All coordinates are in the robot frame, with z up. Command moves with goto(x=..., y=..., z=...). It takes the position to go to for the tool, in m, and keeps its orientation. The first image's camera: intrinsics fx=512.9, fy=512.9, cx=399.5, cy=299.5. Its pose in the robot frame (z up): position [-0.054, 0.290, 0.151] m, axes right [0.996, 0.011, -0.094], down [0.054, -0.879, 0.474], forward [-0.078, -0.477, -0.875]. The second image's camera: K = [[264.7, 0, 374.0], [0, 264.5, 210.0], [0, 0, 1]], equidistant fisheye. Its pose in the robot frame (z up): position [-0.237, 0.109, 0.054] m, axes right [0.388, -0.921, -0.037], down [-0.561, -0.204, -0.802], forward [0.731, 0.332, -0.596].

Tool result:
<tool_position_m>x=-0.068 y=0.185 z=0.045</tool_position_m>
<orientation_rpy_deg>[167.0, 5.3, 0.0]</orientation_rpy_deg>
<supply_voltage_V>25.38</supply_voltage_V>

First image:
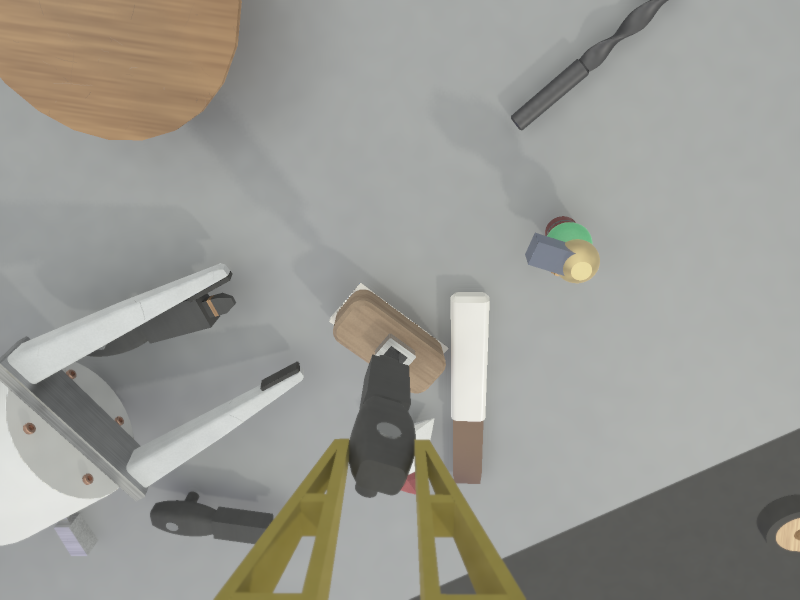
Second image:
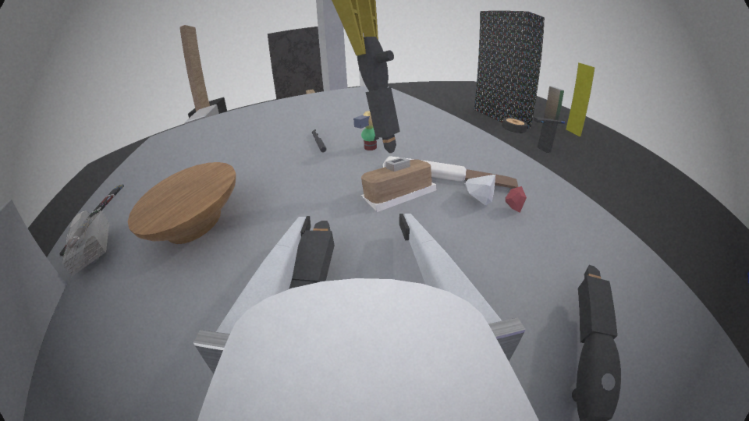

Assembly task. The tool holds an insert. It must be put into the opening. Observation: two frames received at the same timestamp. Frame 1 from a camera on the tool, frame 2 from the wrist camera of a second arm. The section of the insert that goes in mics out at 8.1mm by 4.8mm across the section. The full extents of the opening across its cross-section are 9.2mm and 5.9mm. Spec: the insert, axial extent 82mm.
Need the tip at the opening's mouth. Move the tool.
goto(x=-0.065, y=0.181, z=0.038)
